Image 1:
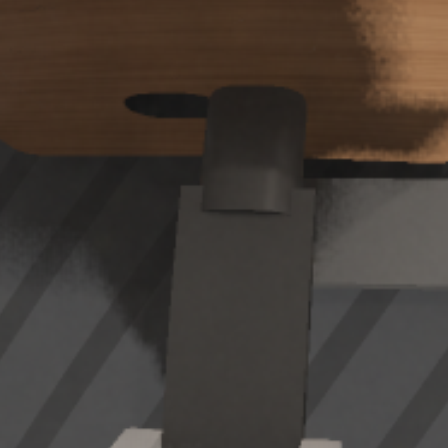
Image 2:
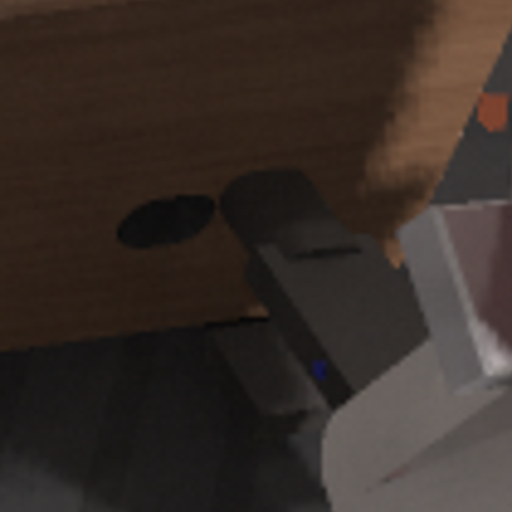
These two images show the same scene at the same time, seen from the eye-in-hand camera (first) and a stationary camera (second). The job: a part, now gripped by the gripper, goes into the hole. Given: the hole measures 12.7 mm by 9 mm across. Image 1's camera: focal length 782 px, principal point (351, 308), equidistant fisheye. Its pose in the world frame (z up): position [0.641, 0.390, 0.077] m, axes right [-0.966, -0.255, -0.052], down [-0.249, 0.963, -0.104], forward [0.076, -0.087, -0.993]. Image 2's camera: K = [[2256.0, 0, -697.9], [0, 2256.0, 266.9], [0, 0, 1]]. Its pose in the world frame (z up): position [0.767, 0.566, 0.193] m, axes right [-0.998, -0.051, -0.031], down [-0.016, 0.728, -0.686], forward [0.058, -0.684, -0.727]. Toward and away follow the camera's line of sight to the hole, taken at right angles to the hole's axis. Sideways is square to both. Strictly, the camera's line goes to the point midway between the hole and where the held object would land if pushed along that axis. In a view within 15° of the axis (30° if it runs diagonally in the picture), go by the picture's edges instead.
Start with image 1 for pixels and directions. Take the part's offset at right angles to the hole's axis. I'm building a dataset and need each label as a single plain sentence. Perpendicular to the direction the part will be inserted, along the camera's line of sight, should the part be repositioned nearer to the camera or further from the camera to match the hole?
It should be repositioned further from the camera.
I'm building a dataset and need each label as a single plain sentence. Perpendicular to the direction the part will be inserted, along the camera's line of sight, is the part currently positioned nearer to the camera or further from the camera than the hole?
It is positioned nearer to the camera.
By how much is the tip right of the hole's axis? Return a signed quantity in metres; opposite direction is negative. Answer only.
0.010
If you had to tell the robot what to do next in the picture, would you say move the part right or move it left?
I'd say move it left.
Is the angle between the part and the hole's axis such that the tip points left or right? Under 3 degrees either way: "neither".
neither
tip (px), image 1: (258, 98)
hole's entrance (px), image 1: (173, 106)
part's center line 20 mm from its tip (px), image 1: (244, 267)
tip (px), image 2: (261, 191)
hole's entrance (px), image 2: (166, 221)
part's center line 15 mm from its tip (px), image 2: (319, 274)
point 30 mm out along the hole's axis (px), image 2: (272, 403)
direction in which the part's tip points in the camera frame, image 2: [-0.16, -0.68, 0.71]
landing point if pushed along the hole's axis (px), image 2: (260, 189)
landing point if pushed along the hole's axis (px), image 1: (258, 96)
